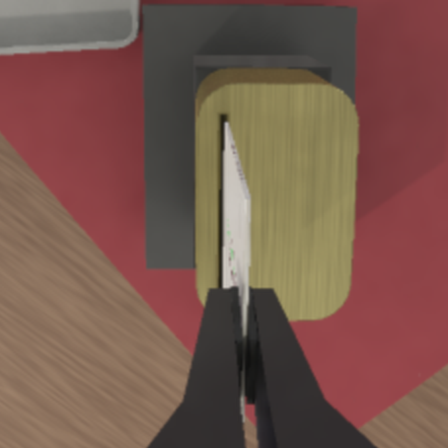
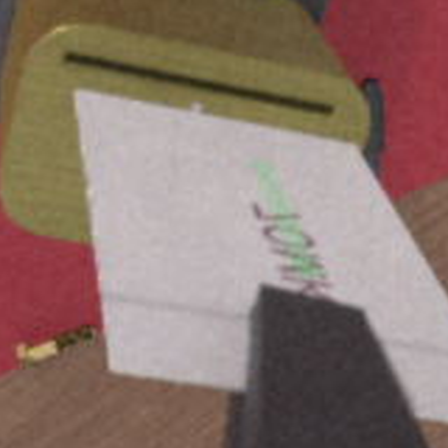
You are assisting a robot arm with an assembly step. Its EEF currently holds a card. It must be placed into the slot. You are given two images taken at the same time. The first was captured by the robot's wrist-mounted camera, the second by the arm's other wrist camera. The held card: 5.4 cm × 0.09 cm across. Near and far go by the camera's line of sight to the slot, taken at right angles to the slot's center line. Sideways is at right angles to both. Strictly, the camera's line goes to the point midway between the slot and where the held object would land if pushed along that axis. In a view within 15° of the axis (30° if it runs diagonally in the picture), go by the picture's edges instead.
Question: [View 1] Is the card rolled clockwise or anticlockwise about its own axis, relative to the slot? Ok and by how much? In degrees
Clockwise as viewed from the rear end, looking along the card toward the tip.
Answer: 0°
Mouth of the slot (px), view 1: (223, 208)
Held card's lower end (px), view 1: (225, 221)
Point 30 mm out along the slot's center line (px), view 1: (227, 237)
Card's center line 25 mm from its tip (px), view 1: (229, 247)
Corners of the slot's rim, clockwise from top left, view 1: (220, 115), (227, 115), (225, 297), (218, 297)
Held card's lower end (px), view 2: (217, 118)
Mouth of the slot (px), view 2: (202, 86)
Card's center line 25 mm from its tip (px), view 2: (241, 179)
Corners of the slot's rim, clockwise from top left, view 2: (67, 53), (334, 108), (331, 117), (65, 63)
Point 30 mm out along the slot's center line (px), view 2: (227, 151)
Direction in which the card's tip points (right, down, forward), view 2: [-0.12, -0.44, 0.89]
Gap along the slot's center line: 15.6 mm
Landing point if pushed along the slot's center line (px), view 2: (205, 87)
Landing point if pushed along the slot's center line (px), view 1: (223, 207)
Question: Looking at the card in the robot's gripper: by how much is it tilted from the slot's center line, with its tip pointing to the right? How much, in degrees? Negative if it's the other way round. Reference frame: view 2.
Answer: 0
